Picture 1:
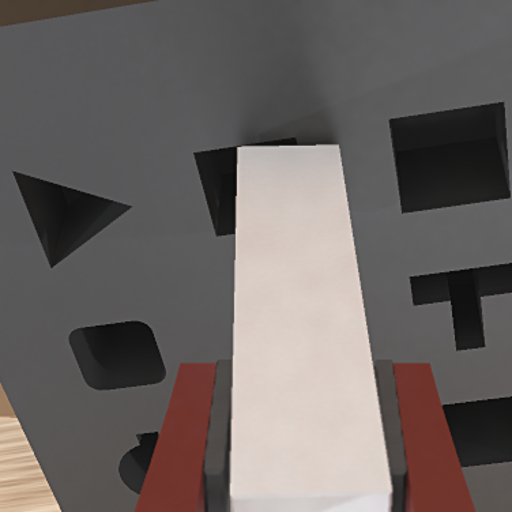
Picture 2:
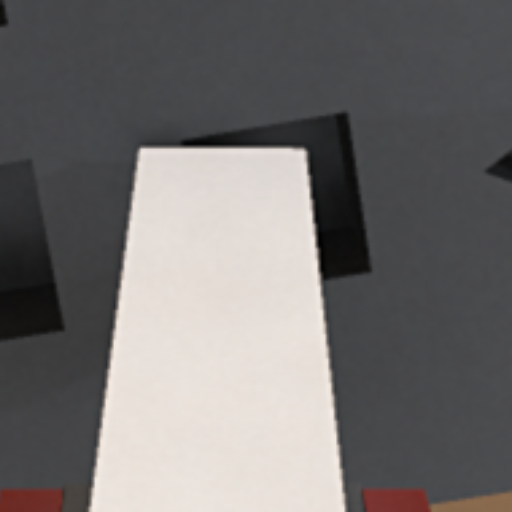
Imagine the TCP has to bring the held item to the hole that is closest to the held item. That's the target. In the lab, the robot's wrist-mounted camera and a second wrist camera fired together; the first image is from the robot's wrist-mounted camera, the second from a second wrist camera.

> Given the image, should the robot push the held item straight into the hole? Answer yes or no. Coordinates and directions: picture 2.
No. Tilt the held item's rear end 2 deg right and 7 deg up in the image, pivoting on its tip. Turn it 10 deg counterclockwise, as seen from its rear end. Shift the held item 6 mm right and 1 mm up in the image. Then push it straight in.
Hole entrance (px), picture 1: x=254, y=188
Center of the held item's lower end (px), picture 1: x=288, y=191
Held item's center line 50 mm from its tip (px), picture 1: x=298, y=347
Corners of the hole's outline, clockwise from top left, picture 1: x=193, y=152, x=295, y=137, x=313, y=222, x=216, y=236
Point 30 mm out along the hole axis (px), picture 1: x=248, y=292
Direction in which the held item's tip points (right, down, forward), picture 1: [-0.04, -0.57, 0.82]
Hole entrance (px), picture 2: x=277, y=206
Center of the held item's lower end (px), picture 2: x=221, y=223
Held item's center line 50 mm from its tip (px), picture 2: x=218, y=441
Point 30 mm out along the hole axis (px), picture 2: x=297, y=280
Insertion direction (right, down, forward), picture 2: [0.01, -0.25, 0.97]
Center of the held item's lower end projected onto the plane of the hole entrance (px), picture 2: x=220, y=218
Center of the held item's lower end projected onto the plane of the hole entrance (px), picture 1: x=288, y=182
